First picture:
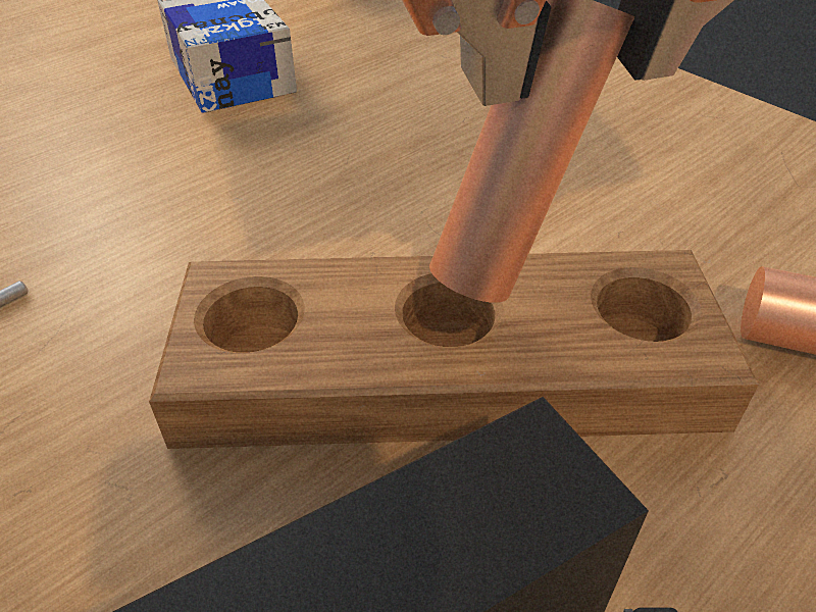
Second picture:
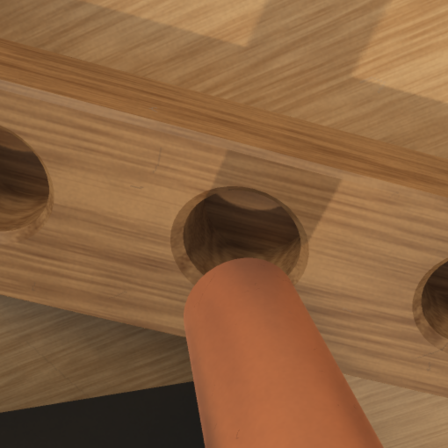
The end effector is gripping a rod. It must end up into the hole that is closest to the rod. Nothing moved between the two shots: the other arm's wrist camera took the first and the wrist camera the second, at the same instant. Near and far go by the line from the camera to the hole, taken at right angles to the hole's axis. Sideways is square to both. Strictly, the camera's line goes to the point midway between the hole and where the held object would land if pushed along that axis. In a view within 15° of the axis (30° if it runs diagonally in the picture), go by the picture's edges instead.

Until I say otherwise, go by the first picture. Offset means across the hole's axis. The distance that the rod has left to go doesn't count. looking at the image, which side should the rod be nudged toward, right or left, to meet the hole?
left
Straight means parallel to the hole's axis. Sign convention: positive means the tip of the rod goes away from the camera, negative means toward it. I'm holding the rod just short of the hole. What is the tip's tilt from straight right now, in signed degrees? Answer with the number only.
-18
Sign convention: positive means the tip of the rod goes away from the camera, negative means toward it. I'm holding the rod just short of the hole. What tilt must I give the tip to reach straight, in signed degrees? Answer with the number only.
18
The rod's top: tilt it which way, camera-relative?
Toward the camera.
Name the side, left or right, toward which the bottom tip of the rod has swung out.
left
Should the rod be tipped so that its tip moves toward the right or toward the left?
Its tip should move toward the right.
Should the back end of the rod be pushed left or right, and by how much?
Left, 17°
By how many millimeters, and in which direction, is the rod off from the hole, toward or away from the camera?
4 mm toward the camera
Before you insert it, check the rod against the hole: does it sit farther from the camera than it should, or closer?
Closer
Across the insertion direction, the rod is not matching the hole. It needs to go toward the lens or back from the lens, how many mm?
Back from the lens, 4 mm.
